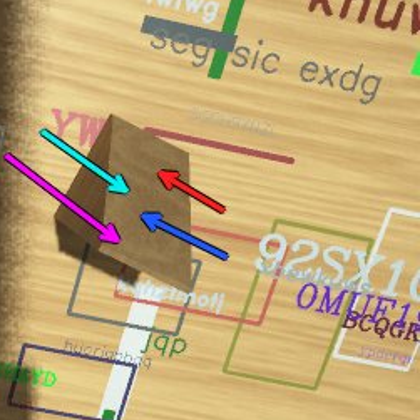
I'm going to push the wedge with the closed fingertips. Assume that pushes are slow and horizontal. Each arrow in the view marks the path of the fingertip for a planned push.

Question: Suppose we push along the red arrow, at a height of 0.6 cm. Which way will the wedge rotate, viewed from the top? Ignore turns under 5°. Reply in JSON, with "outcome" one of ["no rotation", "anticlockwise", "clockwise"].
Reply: {"outcome": "anticlockwise"}
